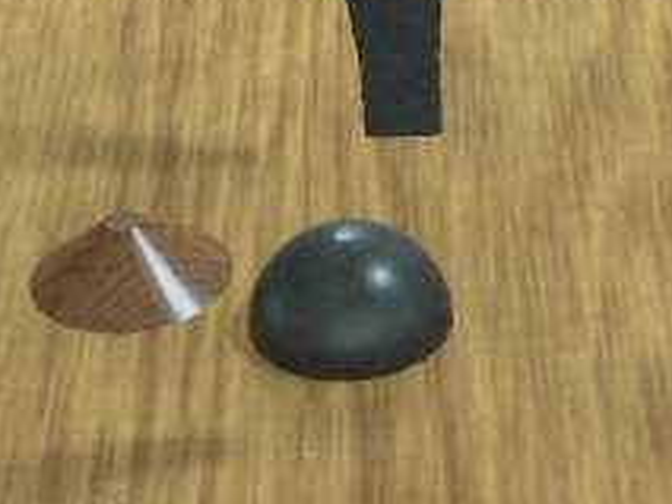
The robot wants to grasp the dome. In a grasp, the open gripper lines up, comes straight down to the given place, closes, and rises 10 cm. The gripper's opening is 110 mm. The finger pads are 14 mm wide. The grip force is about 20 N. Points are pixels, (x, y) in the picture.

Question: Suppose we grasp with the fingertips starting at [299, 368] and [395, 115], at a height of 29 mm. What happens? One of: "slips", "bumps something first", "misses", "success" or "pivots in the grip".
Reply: misses
